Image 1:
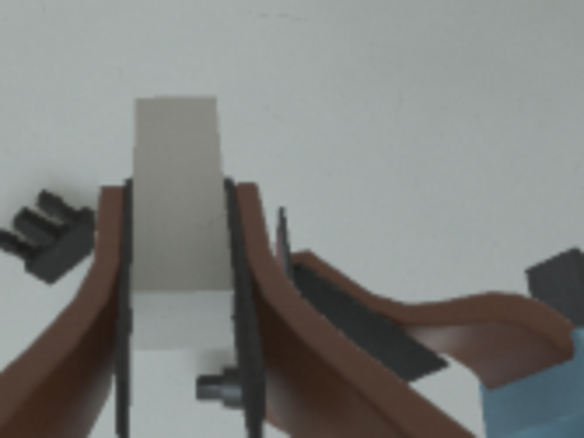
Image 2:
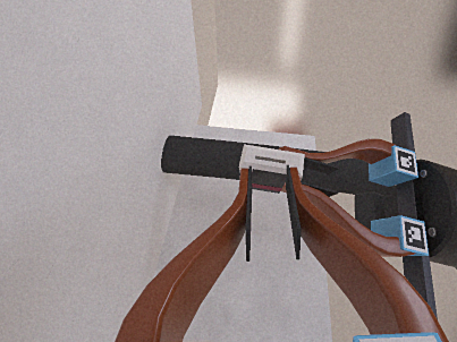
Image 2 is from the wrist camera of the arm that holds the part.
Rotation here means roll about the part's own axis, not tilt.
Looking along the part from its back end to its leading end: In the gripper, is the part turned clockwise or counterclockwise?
Clockwise
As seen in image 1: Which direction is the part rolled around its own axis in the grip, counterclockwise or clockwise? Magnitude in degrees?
Counterclockwise, 9°
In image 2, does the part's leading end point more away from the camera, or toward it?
Away
